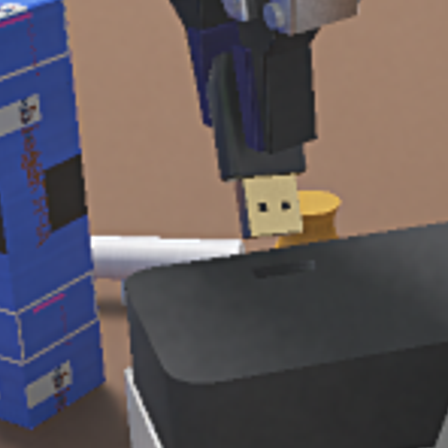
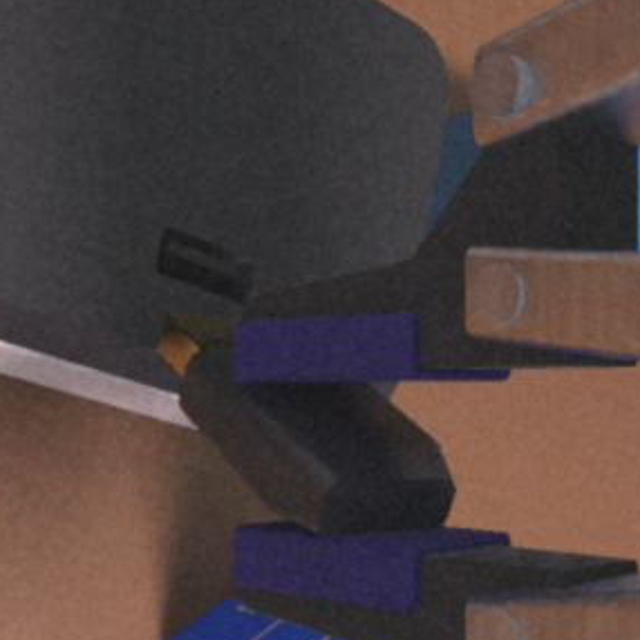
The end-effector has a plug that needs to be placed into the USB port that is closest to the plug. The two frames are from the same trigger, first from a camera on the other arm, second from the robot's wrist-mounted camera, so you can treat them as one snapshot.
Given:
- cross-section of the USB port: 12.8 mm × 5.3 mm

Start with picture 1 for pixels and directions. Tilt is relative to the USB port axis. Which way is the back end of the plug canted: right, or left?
It's canted left.

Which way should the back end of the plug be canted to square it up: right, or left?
It should be canted right.

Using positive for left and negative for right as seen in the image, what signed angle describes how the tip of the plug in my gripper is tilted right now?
-6°

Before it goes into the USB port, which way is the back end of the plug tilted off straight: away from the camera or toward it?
The back end is tilted 28° away from the camera.

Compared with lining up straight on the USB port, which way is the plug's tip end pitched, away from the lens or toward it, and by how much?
Toward the lens, 28°

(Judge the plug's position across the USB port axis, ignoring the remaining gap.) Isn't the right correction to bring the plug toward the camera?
Yes

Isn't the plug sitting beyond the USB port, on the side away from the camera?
Yes

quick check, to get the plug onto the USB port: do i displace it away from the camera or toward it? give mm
toward the camera, 8 mm

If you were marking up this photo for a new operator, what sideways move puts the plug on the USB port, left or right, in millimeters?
Right, 2 mm
